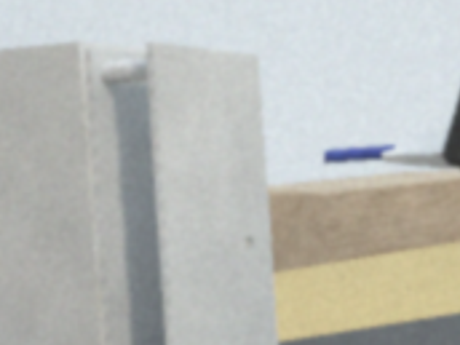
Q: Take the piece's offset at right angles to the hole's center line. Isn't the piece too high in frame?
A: Yes
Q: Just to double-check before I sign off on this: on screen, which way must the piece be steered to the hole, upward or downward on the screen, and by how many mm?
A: Downward, 21.4 mm
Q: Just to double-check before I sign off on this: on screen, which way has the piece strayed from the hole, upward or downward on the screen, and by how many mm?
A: Upward, 21.4 mm
